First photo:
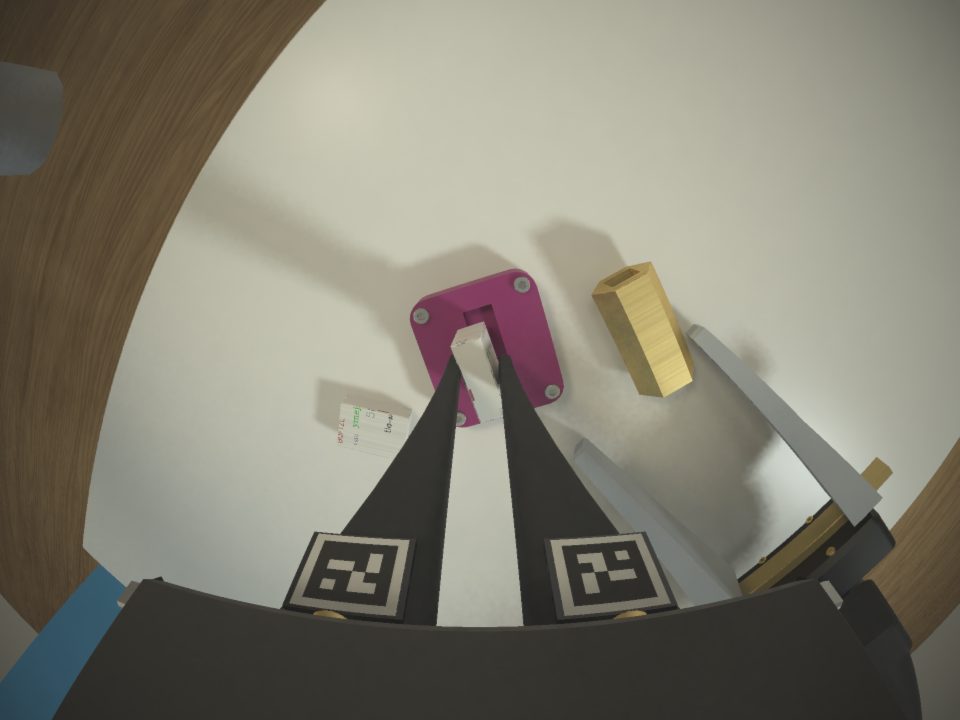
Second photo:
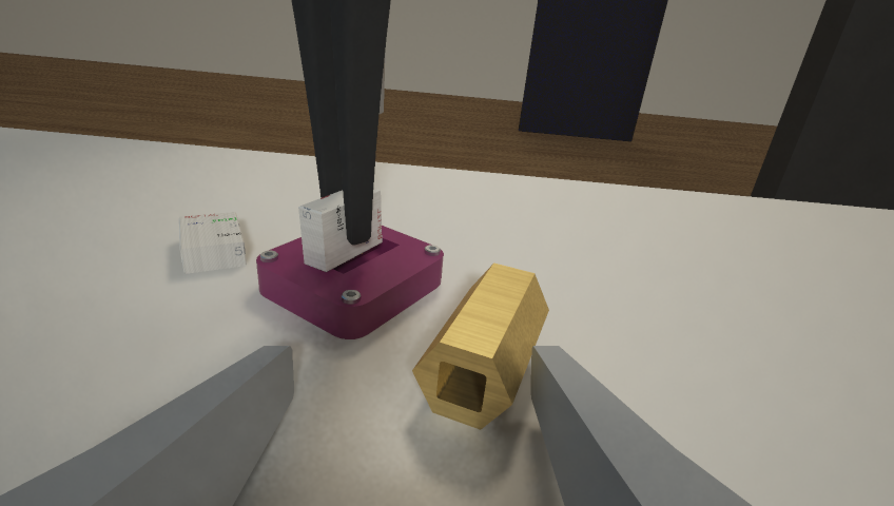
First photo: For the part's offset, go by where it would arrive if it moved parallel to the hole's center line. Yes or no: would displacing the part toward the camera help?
Yes
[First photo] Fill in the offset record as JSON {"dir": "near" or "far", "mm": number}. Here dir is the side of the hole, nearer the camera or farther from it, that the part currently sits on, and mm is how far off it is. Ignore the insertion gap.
{"dir": "far", "mm": 6}
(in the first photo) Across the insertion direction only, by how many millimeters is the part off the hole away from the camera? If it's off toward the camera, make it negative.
+6 mm
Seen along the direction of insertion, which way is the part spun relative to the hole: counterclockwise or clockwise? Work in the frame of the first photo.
It's spun counterclockwise.
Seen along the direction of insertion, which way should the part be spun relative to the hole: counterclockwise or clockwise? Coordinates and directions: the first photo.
It should be spun clockwise.
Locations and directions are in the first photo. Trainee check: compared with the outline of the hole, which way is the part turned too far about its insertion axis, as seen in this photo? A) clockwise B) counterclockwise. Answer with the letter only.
B
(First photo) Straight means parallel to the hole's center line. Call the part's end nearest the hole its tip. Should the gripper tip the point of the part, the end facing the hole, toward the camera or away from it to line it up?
Away from it
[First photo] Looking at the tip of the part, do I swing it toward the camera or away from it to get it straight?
Away
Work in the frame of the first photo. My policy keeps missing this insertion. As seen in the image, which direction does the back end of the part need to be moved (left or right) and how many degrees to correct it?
Right, 3 degrees
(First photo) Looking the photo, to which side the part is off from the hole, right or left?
Left
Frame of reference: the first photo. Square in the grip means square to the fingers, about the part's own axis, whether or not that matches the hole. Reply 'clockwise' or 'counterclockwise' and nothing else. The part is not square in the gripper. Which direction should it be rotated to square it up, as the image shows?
clockwise
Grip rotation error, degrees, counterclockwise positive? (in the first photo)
+19°
